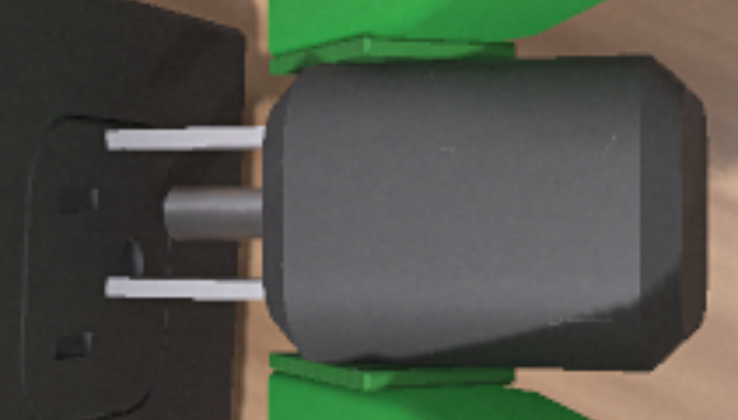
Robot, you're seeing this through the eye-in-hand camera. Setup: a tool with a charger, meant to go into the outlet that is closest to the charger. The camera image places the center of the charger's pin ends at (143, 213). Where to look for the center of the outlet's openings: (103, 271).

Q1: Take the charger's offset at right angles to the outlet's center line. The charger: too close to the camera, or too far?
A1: Too far
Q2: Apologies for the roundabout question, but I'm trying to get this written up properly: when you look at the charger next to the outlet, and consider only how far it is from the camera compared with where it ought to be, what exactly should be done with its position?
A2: Move it closer to the camera
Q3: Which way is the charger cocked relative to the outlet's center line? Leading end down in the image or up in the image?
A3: Down
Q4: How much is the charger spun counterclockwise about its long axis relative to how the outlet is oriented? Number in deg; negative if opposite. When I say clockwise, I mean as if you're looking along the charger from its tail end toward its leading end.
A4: 0.0
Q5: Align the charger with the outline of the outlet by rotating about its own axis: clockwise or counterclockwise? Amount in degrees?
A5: 0.0°
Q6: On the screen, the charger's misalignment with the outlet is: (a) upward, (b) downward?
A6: (a) upward
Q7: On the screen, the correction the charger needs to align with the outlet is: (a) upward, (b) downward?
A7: (b) downward
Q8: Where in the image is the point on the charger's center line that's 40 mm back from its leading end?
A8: (584, 213)
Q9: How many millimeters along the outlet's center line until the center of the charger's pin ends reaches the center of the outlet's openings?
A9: 2.1 mm
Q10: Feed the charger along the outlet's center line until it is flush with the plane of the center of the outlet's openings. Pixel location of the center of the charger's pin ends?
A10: (123, 212)
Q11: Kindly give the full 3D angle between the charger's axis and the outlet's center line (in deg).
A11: 2.5°
